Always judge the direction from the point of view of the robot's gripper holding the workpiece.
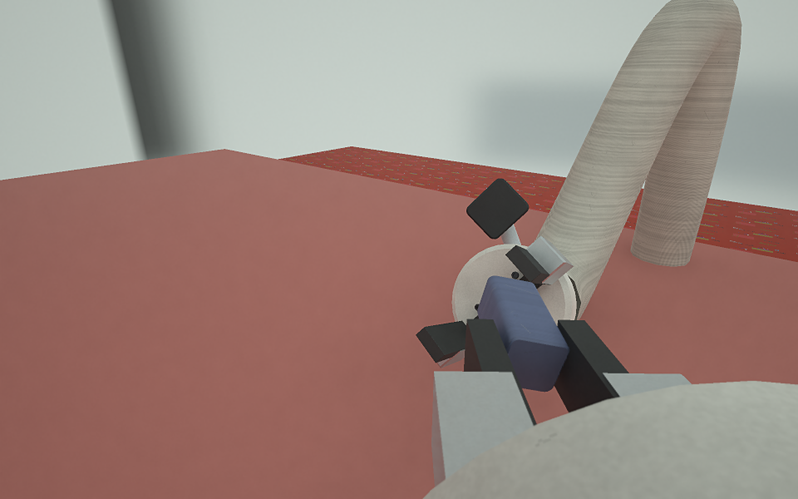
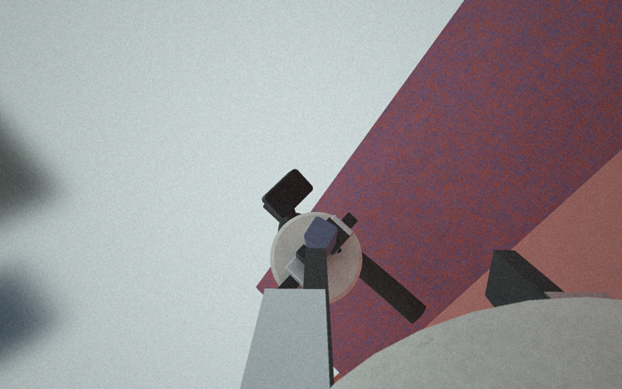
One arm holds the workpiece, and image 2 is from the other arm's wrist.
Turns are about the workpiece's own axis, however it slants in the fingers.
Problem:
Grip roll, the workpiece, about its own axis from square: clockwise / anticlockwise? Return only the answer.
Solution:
clockwise

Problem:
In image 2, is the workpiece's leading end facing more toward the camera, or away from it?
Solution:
toward

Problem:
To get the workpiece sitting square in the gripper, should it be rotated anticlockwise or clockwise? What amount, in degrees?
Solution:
anticlockwise, 11°
